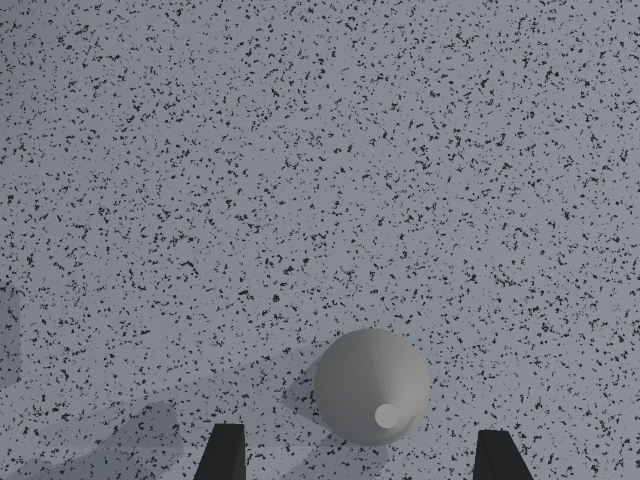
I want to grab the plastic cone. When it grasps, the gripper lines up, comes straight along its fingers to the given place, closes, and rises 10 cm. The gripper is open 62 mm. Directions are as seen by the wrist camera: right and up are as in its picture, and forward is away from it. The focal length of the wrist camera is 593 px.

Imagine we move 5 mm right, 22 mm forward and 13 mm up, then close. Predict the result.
It's held firmly, and lifts cleanly.
